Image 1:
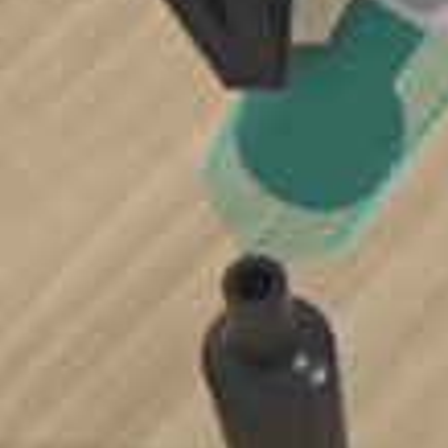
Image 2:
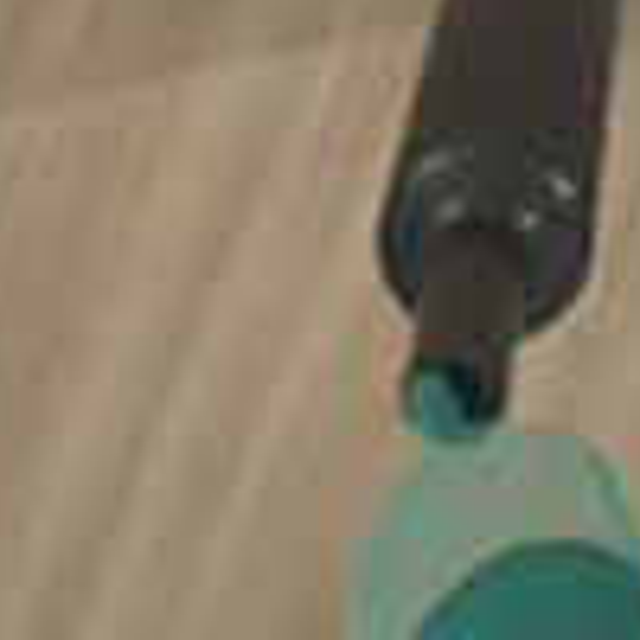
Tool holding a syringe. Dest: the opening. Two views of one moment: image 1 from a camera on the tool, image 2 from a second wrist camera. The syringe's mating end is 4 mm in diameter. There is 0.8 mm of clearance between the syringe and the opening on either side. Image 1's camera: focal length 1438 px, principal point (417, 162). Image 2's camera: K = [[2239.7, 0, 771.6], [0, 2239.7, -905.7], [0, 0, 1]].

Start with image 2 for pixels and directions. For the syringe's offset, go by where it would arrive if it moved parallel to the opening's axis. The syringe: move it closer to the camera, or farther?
Farther

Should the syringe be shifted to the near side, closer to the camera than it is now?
No

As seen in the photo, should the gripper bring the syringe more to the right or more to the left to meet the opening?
It should bring it more to the right.

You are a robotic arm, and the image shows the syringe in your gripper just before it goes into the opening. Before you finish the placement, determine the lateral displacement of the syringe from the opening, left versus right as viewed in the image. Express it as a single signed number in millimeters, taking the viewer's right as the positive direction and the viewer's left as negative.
-2.2 mm

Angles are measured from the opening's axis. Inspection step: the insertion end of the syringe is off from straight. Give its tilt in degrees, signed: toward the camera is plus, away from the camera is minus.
-5°

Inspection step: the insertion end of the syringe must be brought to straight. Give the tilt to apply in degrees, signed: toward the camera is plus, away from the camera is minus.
5°

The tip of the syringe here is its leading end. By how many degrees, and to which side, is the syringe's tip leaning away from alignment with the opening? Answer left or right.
19 degrees, left

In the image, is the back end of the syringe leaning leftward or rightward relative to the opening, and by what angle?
Rightward, 19°
